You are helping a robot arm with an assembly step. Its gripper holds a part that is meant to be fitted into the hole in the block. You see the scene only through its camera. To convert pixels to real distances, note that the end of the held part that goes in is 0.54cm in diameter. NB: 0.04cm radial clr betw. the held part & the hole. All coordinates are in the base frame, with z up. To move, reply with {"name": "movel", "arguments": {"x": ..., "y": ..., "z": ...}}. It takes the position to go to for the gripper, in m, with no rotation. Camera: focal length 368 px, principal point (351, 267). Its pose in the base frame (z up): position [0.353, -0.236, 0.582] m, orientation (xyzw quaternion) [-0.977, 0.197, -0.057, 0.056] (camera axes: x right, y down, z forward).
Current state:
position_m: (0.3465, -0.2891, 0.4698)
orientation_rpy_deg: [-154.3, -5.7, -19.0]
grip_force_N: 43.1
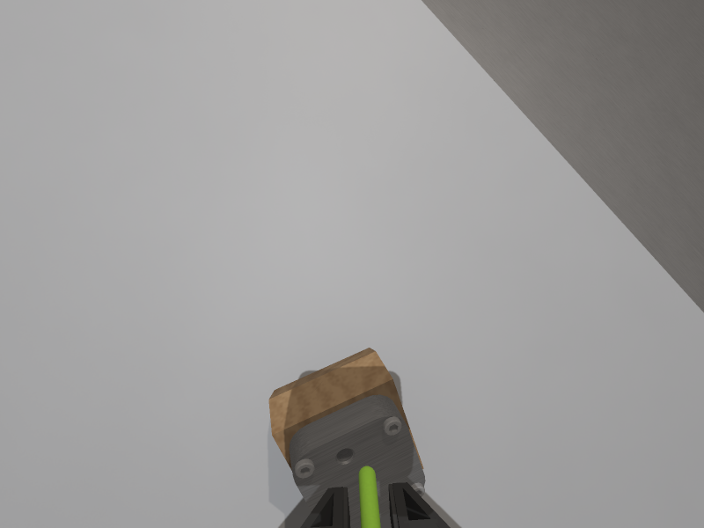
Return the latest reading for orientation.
[-154.3, -5.7, -19.0]

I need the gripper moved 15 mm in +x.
{"name": "movel", "arguments": {"x": 0.3615, "y": -0.2891, "z": 0.4698}}

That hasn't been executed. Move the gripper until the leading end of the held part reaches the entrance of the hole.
{"name": "movel", "arguments": {"x": 0.3405, "y": -0.2892, "z": 0.4518}}
